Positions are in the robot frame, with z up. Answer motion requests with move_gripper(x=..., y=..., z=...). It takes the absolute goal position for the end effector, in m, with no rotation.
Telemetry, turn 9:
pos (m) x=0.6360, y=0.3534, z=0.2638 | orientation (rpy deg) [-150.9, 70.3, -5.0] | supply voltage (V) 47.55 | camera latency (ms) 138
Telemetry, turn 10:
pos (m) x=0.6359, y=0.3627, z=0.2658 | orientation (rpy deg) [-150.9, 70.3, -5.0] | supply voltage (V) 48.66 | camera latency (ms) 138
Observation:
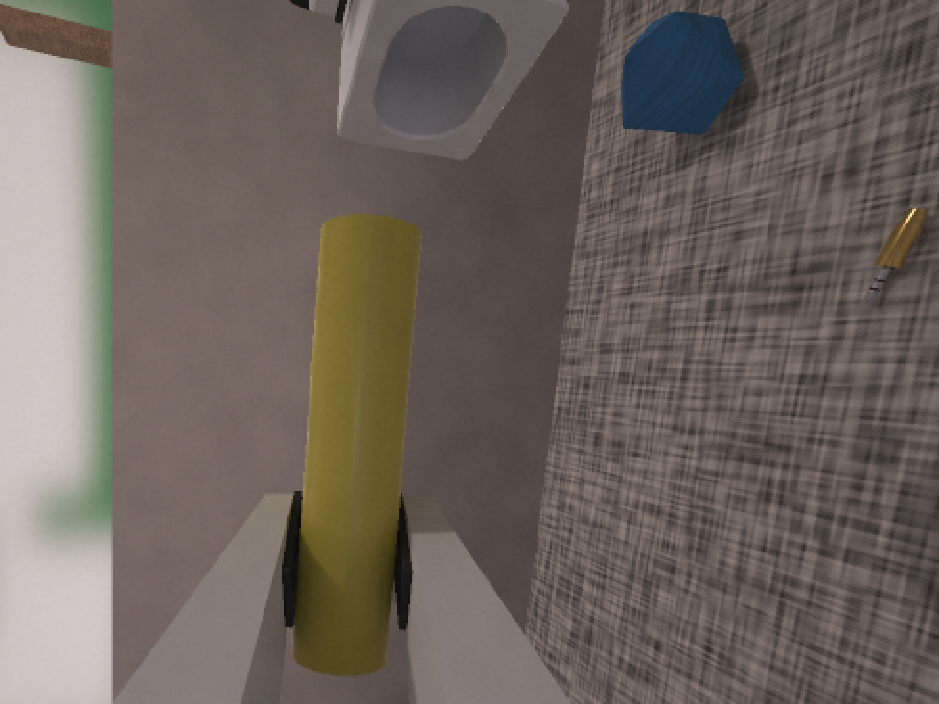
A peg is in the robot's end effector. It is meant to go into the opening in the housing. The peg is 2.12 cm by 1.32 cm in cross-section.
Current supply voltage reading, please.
48.66 V
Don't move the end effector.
move_gripper(x=0.6359, y=0.3627, z=0.2658)
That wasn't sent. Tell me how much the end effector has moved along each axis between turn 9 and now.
x=-0.0001, y=0.0093, z=0.0020
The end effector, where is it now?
x=0.6359, y=0.3627, z=0.2658
